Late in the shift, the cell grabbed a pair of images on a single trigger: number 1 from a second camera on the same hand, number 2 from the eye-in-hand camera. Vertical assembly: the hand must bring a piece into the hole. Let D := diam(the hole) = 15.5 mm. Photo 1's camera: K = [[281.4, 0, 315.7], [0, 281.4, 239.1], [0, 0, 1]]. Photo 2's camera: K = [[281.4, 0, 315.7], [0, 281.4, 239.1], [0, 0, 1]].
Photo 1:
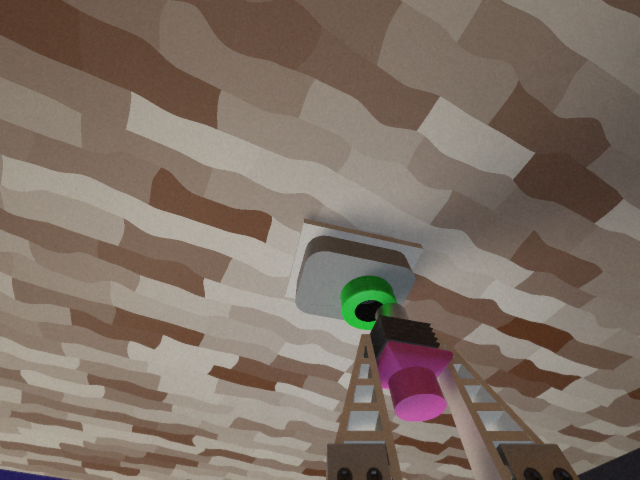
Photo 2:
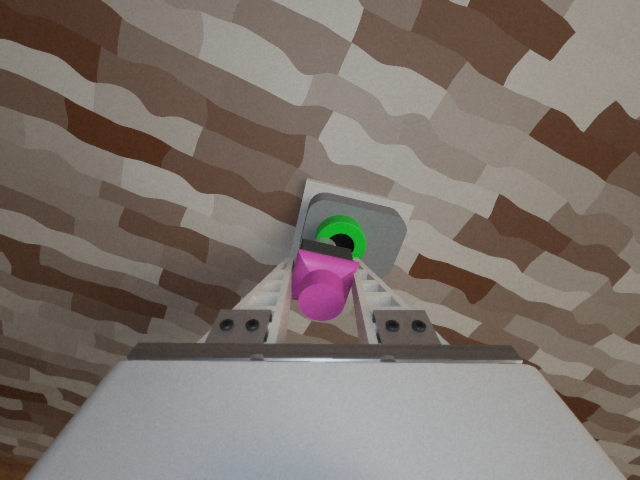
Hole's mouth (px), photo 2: (340, 246)
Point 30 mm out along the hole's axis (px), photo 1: (381, 364)
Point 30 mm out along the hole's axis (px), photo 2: (344, 276)
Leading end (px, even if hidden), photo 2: (322, 249)
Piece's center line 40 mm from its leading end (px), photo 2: (321, 294)
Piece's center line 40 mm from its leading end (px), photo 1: (415, 392)
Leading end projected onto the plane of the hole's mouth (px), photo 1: (389, 310)
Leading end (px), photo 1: (390, 313)
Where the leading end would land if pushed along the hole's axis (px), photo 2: (322, 247)
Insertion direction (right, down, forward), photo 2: [0.02, -0.43, 0.90]
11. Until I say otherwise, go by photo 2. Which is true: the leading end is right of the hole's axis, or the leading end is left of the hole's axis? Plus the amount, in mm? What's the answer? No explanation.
Left, 9.7 mm
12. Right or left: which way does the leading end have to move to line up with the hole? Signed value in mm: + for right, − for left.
9.7
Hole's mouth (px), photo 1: (369, 311)
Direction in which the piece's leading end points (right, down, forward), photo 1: [-0.01, -0.52, 0.85]
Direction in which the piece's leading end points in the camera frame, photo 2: [0.03, -0.44, 0.90]
